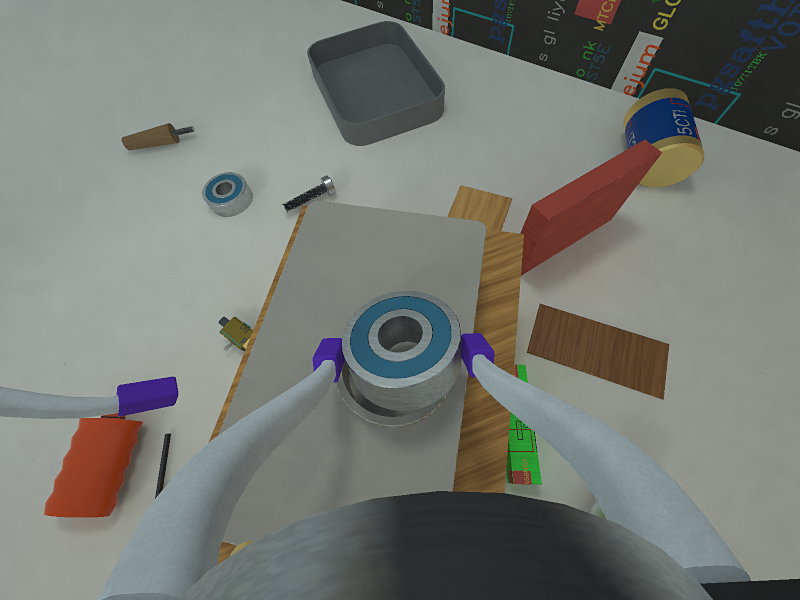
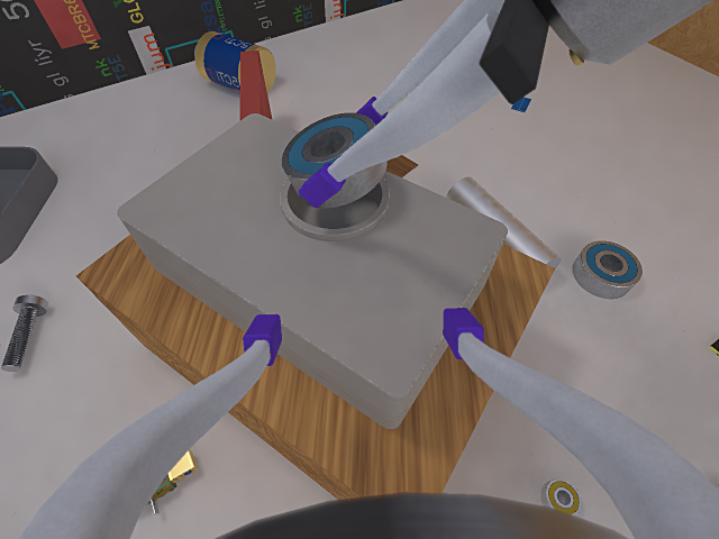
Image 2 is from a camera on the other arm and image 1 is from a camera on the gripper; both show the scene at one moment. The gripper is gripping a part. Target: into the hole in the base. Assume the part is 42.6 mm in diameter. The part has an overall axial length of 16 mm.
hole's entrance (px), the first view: [393, 361]
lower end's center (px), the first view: [405, 358]
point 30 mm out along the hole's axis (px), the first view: [386, 337]
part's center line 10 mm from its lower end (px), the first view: [402, 343]
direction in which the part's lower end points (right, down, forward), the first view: [0.14, 0.68, 0.72]
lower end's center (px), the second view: [340, 173]
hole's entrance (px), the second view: [334, 193]
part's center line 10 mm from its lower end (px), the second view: [332, 155]
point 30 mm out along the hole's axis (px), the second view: [331, 137]
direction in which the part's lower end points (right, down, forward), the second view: [0.31, 0.59, 0.74]
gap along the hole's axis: 8 mm
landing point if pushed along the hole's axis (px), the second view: [341, 186]
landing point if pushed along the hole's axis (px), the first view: [406, 363]
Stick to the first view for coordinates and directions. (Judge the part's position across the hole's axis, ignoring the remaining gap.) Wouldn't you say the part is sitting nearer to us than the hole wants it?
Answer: Yes
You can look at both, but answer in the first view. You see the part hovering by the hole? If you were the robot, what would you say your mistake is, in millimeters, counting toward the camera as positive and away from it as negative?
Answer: +2 mm
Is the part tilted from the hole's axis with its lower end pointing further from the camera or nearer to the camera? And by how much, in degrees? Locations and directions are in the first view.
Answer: 18 degrees nearer
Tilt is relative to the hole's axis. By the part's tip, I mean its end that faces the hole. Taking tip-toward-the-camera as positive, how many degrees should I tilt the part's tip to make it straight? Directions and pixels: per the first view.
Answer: -18 degrees
